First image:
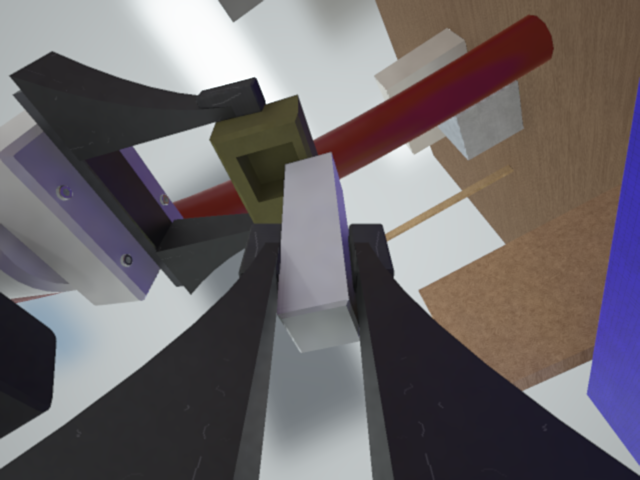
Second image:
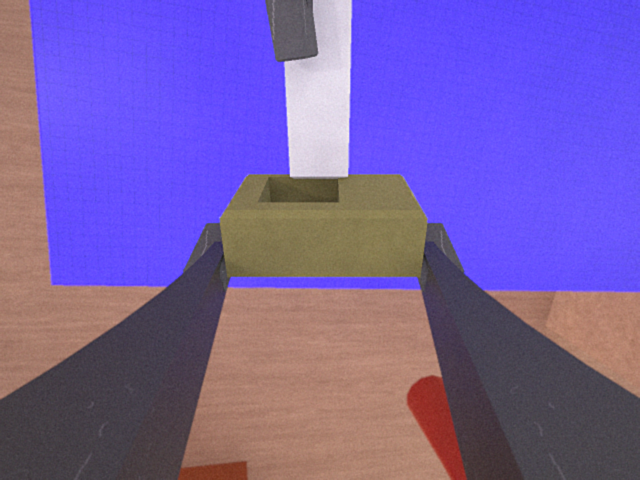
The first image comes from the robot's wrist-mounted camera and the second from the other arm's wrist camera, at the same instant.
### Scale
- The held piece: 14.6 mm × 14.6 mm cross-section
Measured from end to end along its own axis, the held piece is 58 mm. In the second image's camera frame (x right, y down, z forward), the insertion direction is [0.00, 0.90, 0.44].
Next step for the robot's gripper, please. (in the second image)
Shift the held piece 4.9 mm left and 12.0 mm towards the camera. Then slide it straight in.

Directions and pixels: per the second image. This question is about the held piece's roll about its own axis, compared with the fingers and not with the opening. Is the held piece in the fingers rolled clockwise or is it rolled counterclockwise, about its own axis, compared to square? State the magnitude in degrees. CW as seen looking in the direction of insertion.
16 degrees counterclockwise
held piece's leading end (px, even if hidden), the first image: [315, 176]
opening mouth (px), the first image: [274, 173]
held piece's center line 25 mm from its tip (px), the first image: [317, 227]
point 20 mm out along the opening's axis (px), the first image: [270, 213]
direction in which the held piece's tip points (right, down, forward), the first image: [-0.05, -0.66, 0.75]
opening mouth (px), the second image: [301, 188]
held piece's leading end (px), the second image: [319, 170]
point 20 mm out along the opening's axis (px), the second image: [298, 102]
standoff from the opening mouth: 0.8 mm
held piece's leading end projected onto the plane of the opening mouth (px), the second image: [319, 173]
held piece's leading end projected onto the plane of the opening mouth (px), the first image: [314, 175]
